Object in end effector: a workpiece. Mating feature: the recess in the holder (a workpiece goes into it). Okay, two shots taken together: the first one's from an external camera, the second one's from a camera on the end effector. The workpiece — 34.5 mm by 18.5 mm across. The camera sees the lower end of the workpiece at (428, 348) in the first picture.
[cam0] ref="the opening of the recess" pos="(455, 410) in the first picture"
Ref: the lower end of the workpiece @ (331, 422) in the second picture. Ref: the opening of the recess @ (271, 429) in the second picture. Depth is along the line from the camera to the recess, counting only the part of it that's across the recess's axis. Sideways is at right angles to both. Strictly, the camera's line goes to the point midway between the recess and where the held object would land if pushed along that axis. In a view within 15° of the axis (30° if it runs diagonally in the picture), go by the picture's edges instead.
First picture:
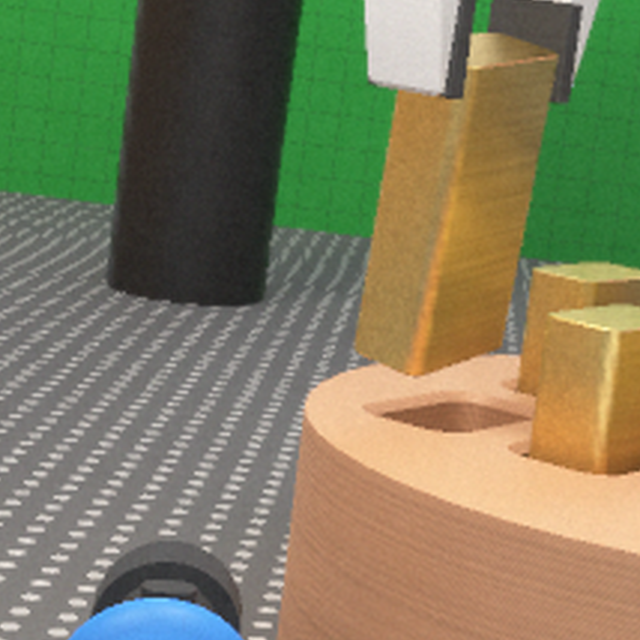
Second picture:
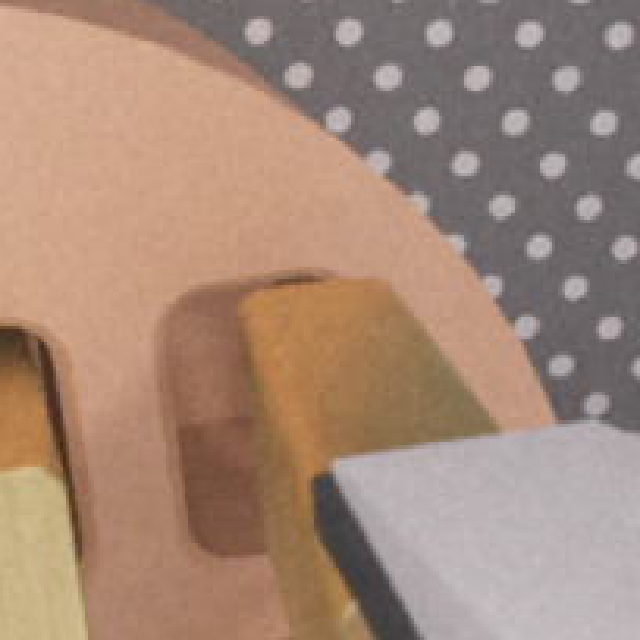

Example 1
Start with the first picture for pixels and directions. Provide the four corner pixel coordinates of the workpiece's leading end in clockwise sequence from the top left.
(346, 349), (441, 319), (507, 347), (414, 380)
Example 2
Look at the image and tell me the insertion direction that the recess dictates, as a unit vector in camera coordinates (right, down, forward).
[-0.13, 0.98, 0.13]
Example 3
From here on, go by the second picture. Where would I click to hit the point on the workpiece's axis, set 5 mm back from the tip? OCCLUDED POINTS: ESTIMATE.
(338, 439)
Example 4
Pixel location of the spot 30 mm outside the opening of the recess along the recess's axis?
(353, 567)
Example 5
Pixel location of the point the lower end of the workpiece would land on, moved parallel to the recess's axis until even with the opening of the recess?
(294, 369)
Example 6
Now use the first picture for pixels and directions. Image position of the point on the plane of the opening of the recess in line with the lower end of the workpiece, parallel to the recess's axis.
(420, 410)
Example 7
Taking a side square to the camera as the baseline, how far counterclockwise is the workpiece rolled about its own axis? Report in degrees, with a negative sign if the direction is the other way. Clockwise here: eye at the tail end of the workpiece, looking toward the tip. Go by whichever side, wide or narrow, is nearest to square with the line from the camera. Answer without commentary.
-33
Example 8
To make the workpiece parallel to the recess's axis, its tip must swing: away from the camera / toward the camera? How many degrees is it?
Toward, 11°
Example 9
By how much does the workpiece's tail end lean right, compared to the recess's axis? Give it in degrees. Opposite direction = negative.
3
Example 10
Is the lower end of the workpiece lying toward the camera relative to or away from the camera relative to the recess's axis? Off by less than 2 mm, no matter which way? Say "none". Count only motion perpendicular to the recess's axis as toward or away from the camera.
Toward
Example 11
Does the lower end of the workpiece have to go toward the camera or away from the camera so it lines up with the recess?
Away
